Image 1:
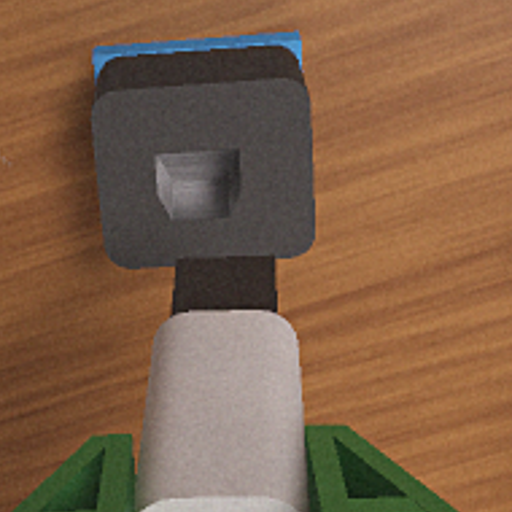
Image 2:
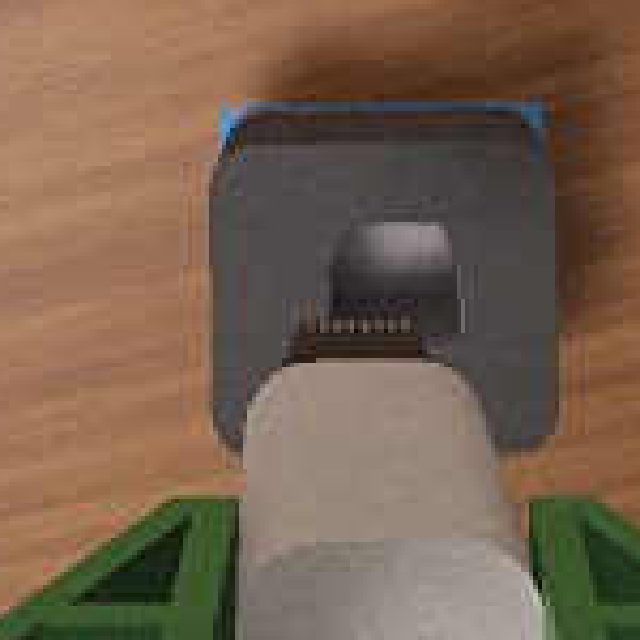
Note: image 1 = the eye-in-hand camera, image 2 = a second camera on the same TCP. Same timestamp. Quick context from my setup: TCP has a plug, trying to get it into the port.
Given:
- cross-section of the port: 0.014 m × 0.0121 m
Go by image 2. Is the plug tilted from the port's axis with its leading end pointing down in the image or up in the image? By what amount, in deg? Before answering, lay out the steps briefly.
Leading end at (357, 388)
50 mm back along its center line: (384, 617)
If it were straight, that would be at (345, 636)
The difference has a component of 18.6 px up in the image
At about 16.62 px/mm, that's 18.6 / 16.62 = 1.1 mm
Its back end leans asin(1.1 / 50) = 1° that way, so its leading end points down in the image
Answer: down, 1°

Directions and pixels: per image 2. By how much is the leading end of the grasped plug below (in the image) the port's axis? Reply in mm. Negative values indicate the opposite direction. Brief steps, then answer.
Leading end at (357, 388), port at (394, 283)
Gap along the axis ≈ 39.2 mm
Pushed straight in, it lands at (362, 273)
Its miss has a component of 10.4 px up in the image
Scale that way ≈ 9.79 px/mm
Offset = 10.4 / 9.79 = 1.1 mm
Answer: -1.1

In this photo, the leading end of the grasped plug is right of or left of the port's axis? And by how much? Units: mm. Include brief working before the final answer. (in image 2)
Leading end at (357, 388), port at (394, 283)
Gap along the axis ≈ 39.2 mm
Pushed straight in, it lands at (362, 273)
Its miss has a component of 31.7 px left
Scale that way ≈ 9.62 px/mm
Offset = 31.7 / 9.62 = 3.3 mm
Answer: left, 3.3 mm

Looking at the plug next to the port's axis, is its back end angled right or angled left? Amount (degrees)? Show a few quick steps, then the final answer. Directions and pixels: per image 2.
Leading end at (357, 388)
50 mm back along its center line: (384, 617)
If it were straight, that would be at (345, 636)
The difference has a component of 38.9 px right
At about 16.19 px/mm, that's 38.9 / 16.19 = 2.4 mm
Its back end leans asin(2.4 / 50) = 3° that way, so its leading end points left
Answer: right, 3°

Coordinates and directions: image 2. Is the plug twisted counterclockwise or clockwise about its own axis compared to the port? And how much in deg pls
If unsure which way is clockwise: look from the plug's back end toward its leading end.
clockwise, 1°
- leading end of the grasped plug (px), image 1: (227, 293)
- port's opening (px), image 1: (199, 185)
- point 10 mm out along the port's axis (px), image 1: (200, 208)
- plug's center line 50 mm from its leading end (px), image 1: (221, 511)
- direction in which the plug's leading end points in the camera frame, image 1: [0.06, -0.41, 0.91]
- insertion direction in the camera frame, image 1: [0.01, -0.38, 0.92]
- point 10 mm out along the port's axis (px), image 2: (394, 309)
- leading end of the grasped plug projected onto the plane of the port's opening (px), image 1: (219, 190)

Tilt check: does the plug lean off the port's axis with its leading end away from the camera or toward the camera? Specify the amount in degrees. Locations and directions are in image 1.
toward, 1°

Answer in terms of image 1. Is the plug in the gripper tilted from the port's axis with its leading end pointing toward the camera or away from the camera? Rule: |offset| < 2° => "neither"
neither

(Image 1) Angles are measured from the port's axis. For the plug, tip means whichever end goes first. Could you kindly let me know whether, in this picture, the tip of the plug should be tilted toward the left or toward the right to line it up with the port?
The tip should be tilted toward the left.
